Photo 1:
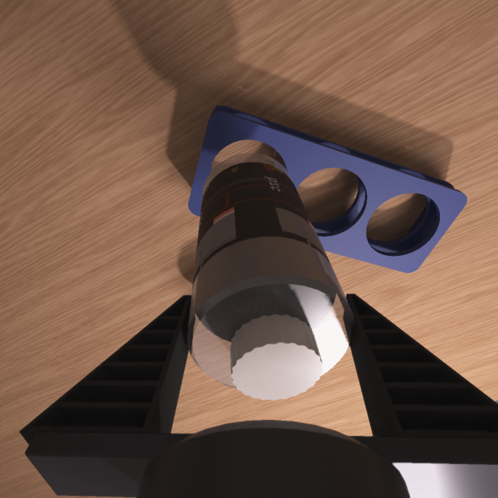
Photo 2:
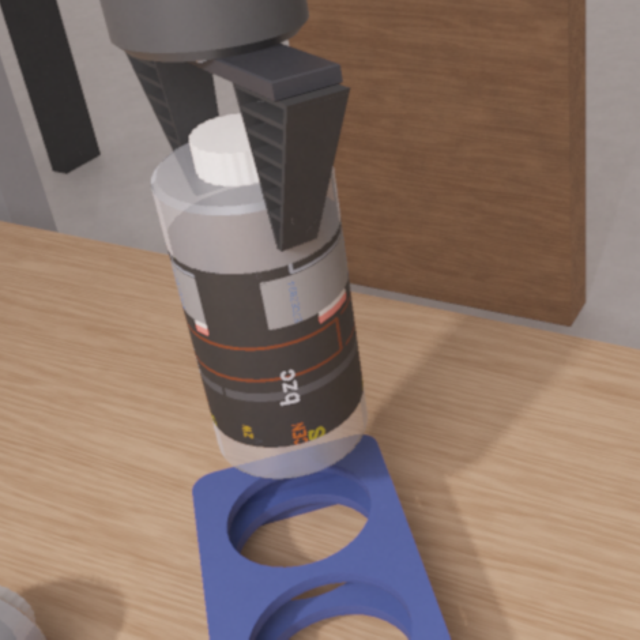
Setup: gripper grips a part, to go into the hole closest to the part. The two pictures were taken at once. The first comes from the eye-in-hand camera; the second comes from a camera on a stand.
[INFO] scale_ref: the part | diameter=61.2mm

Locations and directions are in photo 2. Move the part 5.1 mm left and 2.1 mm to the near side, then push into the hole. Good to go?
No. Swing the part's back end 3.3° to the far side, pivoting on its leading end. Then make that move, and guide it straight in.
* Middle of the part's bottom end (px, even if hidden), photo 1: (248, 197)
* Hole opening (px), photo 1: (248, 179)
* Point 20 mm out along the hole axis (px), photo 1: (248, 189)
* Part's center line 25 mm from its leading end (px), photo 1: (251, 214)
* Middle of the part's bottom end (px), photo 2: (294, 427)
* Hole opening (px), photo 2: (299, 511)
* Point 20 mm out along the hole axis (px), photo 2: (292, 478)
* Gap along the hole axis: 44.9 mm
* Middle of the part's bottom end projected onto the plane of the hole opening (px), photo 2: (310, 505)
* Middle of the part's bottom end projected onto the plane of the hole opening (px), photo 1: (248, 173)
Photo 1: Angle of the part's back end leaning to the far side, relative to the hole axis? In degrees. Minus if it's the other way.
0.9
